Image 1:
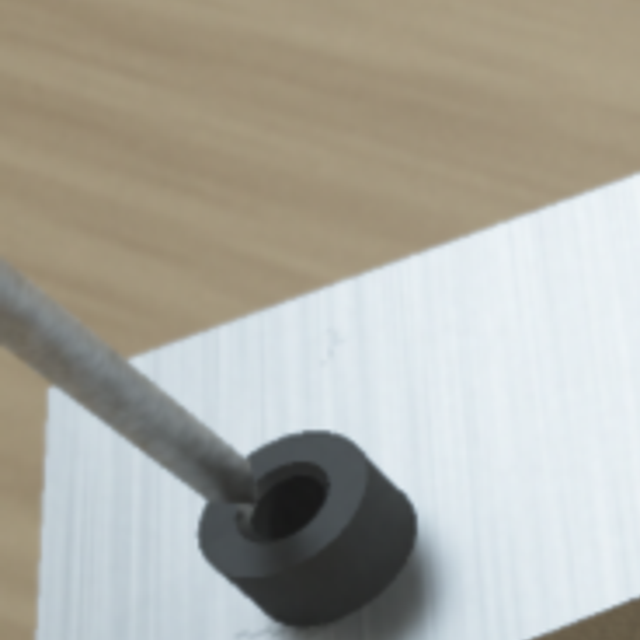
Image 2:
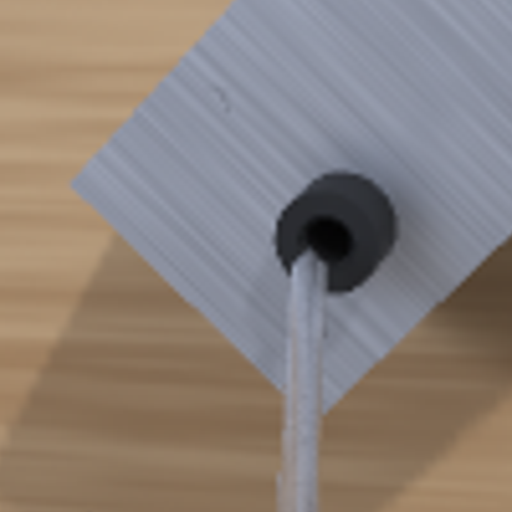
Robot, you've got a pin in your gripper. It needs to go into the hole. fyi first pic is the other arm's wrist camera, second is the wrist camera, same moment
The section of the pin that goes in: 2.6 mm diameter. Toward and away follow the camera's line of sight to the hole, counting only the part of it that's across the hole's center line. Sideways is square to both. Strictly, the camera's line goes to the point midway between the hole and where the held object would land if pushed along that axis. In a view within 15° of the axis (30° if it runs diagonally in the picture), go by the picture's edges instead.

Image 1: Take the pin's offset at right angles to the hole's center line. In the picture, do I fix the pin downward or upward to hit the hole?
Fix it upward in the picture.
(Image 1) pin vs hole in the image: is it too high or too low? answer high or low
low
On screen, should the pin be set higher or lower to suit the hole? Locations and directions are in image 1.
higher
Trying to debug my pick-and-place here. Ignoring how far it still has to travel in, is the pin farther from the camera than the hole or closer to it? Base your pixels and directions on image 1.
Farther
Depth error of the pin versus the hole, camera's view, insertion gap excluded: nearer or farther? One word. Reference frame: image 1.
farther
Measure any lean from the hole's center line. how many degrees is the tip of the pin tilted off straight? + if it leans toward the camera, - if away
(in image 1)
-17°
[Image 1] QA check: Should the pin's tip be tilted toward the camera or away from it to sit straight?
The tip should be tilted 17° toward the camera.
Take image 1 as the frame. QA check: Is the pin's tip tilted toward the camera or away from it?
The tip is tilted 17° away from the camera.
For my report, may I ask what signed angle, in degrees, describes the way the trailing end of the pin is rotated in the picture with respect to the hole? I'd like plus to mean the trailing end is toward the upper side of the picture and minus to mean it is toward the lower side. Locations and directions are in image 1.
-2°
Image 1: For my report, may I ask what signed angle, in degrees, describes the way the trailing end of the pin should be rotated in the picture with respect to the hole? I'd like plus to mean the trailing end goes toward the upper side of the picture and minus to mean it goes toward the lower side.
+2°
